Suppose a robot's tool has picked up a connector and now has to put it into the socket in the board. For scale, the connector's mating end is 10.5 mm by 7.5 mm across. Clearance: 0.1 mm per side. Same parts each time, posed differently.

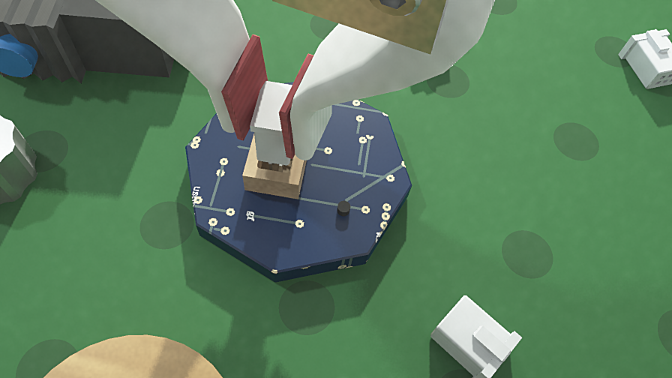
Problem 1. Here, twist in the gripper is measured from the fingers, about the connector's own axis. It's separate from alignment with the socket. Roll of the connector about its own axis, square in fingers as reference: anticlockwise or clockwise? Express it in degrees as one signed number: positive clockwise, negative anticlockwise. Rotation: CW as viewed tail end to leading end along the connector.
-13
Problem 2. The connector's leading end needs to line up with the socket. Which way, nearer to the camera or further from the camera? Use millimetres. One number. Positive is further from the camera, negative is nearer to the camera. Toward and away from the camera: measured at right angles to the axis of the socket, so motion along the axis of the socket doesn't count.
0.0
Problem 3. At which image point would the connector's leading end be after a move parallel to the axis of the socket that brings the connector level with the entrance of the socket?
(277, 151)
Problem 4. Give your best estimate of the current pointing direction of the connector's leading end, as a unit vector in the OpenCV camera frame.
[-0.07, 0.49, 0.87]

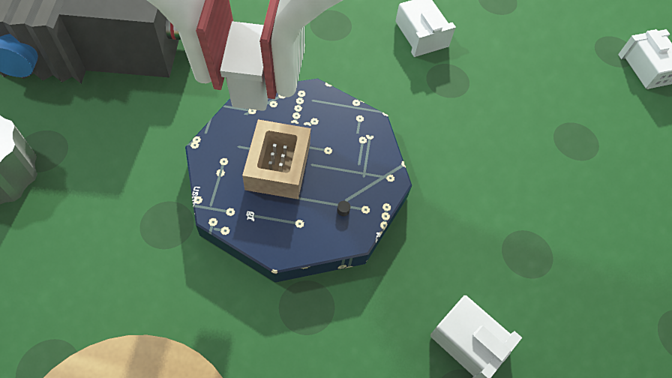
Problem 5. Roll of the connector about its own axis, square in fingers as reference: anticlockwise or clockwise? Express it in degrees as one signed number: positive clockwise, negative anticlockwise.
-3
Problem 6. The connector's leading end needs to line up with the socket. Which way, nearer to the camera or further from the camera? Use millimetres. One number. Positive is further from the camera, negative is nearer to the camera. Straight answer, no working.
-8.1
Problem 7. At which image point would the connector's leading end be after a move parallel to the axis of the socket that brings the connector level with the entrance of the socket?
(256, 124)
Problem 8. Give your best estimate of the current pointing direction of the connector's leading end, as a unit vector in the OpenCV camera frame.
[-0.05, 0.39, 0.92]

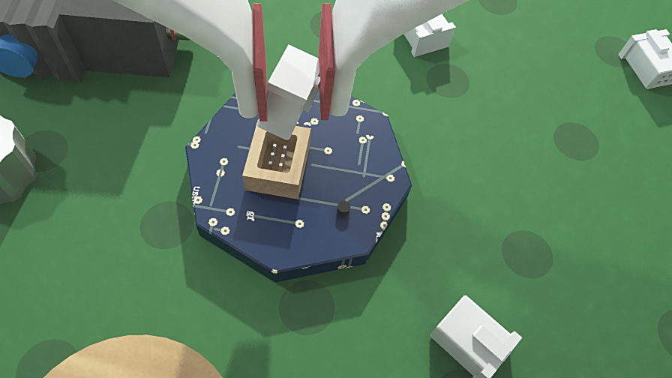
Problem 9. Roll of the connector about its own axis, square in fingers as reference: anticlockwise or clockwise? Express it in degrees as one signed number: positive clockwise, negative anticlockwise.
21
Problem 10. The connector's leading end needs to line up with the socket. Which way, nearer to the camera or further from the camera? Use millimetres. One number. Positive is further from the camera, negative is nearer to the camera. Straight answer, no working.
-1.1
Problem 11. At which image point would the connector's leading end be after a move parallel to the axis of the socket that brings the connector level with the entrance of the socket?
(281, 147)
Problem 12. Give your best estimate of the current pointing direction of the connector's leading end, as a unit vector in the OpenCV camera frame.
[-0.31, 0.53, 0.79]

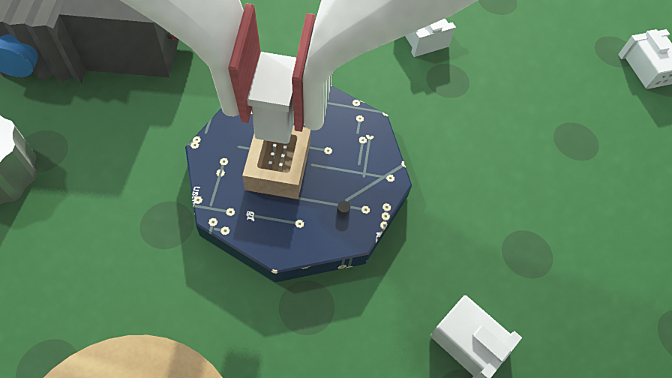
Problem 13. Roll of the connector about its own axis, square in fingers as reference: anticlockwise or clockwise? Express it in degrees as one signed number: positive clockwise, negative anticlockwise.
0
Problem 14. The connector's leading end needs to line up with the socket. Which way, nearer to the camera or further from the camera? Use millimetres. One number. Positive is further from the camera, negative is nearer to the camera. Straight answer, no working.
0.0
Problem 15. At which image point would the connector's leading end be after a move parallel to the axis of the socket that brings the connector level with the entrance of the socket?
(277, 151)
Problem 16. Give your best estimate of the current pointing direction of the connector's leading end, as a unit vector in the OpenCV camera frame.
[-0.07, 0.48, 0.87]
